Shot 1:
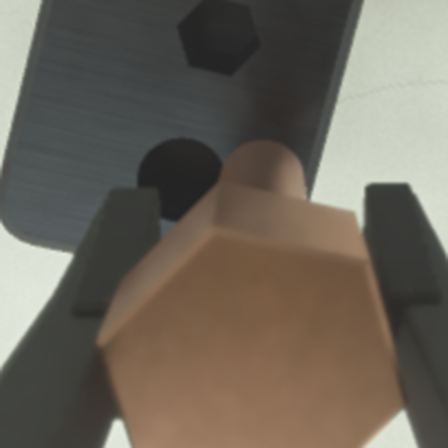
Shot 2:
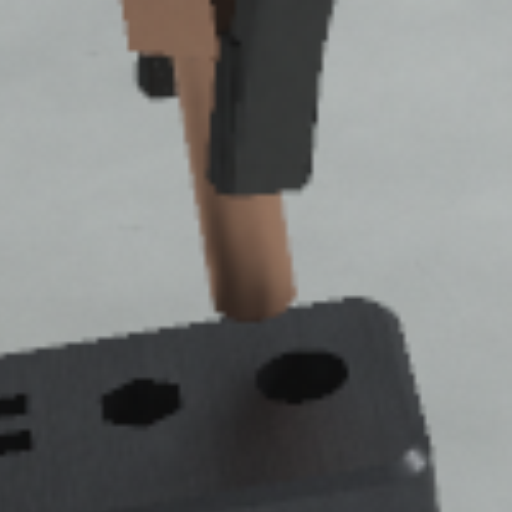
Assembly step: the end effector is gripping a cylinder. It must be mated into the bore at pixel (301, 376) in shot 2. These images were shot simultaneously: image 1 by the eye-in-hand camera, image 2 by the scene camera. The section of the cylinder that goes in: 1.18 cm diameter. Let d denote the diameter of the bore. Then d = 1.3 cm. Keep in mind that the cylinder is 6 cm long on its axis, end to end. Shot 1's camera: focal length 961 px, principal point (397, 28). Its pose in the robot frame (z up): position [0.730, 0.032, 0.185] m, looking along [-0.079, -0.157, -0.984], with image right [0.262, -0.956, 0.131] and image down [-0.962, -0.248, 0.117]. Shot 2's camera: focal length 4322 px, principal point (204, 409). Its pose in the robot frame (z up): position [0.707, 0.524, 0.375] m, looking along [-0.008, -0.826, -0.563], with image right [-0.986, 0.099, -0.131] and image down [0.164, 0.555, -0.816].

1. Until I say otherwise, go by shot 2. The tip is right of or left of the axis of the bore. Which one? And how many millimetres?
4.9 mm left
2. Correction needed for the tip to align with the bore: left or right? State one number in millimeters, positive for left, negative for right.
-4.9
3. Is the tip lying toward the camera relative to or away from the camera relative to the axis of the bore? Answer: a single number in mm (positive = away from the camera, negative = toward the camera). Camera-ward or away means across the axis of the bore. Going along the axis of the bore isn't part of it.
10.9
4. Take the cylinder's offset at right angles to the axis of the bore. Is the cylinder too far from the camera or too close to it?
Too far from the camera, by 10.9 mm.
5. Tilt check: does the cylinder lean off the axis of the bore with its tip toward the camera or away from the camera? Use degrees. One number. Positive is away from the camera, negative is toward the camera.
0
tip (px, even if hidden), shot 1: (262, 179)
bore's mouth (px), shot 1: (181, 180)
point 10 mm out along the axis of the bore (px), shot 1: (175, 200)
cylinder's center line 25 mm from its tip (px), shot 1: (260, 236)
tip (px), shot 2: (254, 301)
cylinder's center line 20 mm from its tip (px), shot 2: (235, 179)
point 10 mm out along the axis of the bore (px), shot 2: (292, 315)
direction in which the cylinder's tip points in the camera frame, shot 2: [0.14, 0.81, 0.56]
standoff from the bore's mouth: 6.1 mm
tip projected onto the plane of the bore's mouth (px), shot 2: (260, 337)
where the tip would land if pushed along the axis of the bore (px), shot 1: (262, 168)
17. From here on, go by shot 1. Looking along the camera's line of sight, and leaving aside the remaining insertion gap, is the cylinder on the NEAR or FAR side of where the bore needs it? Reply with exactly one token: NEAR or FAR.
NEAR
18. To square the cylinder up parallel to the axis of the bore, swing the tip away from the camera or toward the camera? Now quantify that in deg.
0°
